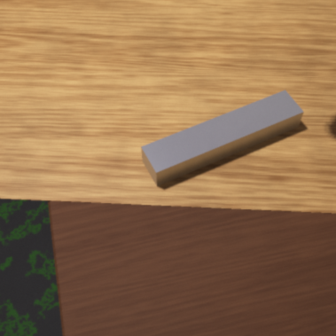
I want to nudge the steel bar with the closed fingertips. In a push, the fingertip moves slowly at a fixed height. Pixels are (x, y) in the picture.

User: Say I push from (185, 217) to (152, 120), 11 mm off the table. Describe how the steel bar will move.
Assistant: It slides, and turns clockwise by about 45° (seen from above).
